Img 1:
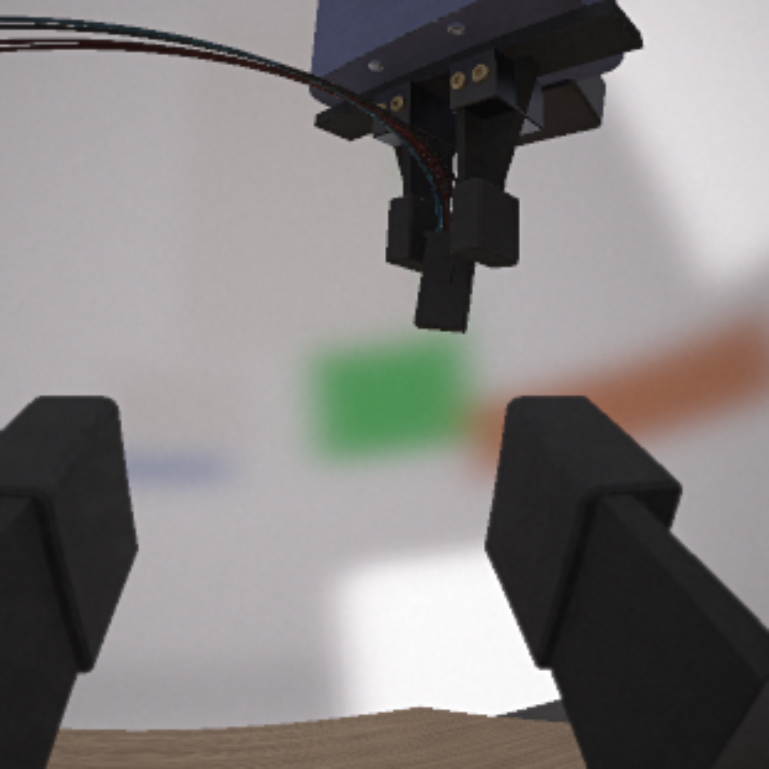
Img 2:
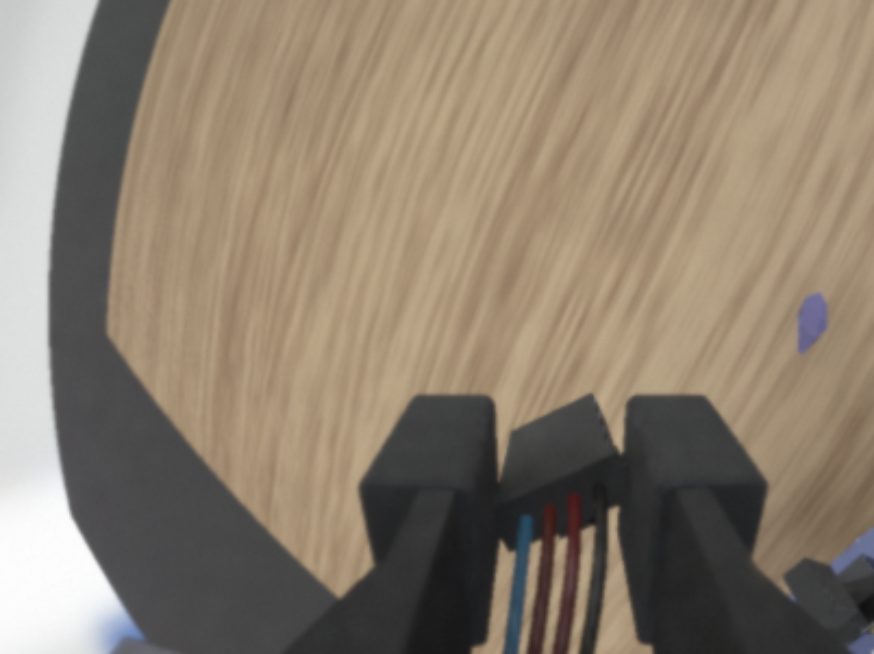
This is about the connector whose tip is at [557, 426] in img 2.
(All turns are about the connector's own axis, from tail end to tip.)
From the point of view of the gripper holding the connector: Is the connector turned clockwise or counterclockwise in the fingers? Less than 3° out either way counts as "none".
Counterclockwise
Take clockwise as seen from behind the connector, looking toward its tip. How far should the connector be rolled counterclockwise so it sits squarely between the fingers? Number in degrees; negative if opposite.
-26
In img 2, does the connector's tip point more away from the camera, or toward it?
Away
